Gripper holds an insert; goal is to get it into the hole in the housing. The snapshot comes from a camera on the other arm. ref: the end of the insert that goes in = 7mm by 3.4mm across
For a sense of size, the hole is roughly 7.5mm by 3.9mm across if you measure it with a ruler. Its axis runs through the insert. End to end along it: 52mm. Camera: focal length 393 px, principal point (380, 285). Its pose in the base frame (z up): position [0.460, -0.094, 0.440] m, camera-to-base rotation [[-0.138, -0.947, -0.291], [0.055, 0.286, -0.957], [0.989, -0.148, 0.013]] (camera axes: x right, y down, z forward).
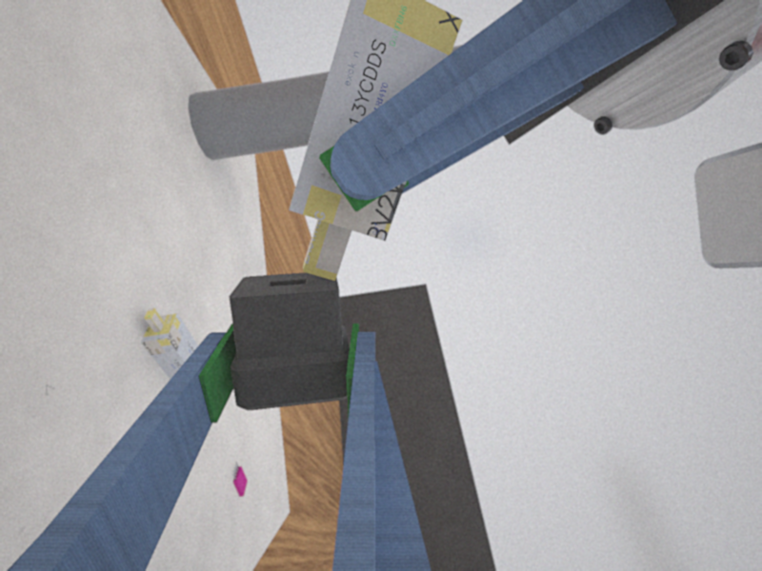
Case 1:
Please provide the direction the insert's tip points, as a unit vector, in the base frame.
[-0.89, 0.05, -0.46]
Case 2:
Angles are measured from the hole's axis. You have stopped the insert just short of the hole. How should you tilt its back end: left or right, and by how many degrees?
Left, 21°
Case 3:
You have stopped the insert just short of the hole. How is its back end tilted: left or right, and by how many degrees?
Right, 21°
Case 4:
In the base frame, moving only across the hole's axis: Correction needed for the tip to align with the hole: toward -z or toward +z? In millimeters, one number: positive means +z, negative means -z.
-6.5
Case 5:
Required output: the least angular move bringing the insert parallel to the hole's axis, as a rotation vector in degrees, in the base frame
[0, 21, 1]
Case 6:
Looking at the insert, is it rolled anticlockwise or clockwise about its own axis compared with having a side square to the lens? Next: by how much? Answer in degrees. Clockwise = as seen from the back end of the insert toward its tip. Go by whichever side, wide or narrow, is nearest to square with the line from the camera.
7° anticlockwise
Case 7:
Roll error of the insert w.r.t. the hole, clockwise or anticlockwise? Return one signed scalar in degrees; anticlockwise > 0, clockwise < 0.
2
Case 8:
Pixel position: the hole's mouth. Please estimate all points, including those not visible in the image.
(287, 282)
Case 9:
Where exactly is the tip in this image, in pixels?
(318, 274)
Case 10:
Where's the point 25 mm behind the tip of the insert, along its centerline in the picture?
(356, 157)
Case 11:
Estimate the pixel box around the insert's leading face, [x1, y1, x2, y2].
[302, 267, 335, 280]
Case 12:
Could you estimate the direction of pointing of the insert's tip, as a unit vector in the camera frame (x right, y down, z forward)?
[-0.33, 0.92, 0.21]
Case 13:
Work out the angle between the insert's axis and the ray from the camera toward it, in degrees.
77
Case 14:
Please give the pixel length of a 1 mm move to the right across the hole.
4.9
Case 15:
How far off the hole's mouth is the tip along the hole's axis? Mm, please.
1.4 mm
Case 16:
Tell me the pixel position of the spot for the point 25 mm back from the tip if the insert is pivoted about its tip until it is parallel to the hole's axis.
(309, 149)
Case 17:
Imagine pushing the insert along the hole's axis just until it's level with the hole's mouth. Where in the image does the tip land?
(319, 280)
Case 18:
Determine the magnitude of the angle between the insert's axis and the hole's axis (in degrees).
21
